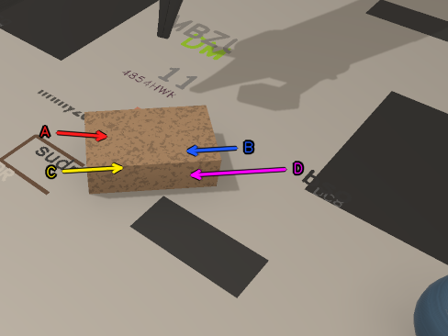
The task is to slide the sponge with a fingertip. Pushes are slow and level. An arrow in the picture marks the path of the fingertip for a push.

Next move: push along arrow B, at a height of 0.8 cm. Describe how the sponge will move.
It slides along with almost no turn.
